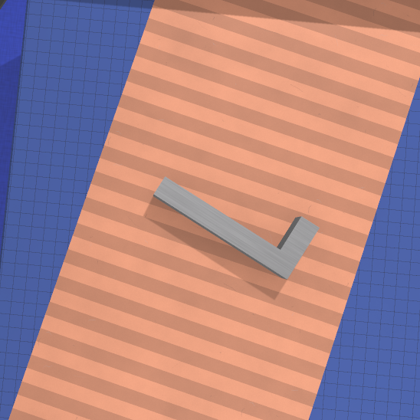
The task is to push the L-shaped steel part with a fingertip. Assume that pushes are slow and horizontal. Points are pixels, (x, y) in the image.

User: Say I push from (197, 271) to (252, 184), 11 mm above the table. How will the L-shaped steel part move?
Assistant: It slides, and turns clockwise by about 45° (seen from above).

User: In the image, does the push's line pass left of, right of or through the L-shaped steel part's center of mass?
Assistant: Left of it

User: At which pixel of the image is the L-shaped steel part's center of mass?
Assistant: (238, 230)
